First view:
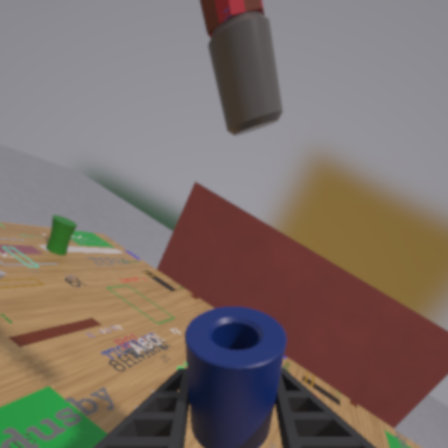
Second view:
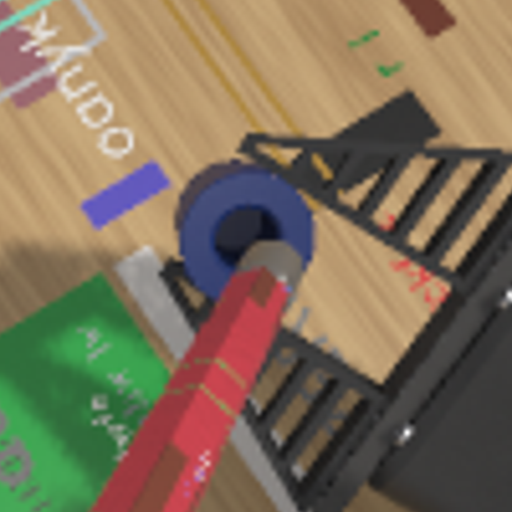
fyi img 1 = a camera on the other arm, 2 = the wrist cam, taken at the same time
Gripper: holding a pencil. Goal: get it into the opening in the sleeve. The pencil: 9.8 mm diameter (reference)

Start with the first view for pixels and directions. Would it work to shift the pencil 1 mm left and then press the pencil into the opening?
No. Tilt the pencil's back end 18° right and 7° to the near side, pivoting on its leading end. Then make that move, and slide it straight in.
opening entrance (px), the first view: (235, 332)
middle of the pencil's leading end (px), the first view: (255, 128)
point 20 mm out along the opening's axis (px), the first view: (240, 259)
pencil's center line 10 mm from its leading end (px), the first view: (241, 54)
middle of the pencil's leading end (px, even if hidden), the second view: (273, 267)
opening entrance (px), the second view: (247, 241)
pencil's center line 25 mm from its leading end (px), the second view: (241, 327)
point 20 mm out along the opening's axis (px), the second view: (257, 256)
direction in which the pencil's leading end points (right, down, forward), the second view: [0.34, -0.47, 0.81]
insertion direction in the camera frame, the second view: [0.08, -0.32, 0.94]
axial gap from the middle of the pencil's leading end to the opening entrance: 44 mm
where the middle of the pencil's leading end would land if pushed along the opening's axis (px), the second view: (248, 232)
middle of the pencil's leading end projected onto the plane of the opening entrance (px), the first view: (241, 330)

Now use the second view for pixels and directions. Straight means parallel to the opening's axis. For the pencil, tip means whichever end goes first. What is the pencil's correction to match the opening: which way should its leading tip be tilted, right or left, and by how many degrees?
Left, 15 degrees

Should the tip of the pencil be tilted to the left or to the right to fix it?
The tip should be tilted to the left.
